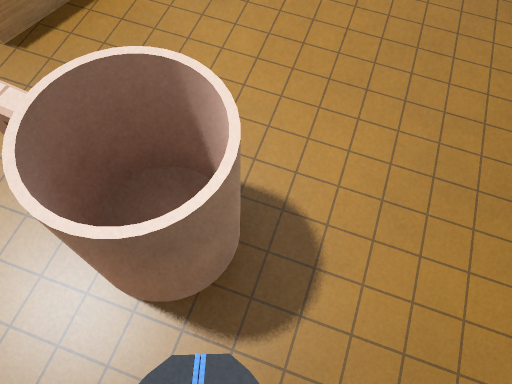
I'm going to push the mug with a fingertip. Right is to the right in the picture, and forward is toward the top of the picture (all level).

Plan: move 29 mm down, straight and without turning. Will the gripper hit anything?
No.

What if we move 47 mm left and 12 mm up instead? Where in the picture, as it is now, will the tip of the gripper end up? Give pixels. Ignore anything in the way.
(15, 359)
